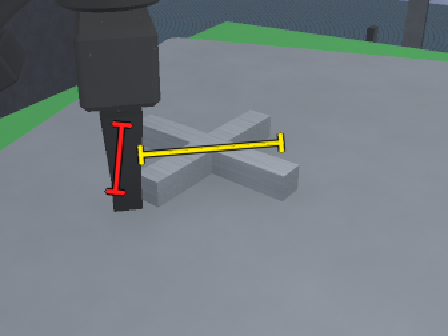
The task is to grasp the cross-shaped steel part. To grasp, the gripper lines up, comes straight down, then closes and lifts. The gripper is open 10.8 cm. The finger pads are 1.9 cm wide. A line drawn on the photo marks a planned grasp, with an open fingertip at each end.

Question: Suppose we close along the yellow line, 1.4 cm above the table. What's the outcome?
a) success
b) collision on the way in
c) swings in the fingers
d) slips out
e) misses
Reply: a
